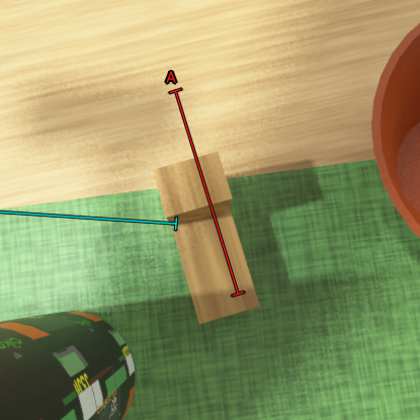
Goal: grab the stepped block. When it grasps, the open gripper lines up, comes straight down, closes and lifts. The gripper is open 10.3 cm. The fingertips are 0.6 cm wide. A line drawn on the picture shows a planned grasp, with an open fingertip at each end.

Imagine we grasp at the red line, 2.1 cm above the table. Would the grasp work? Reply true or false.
true
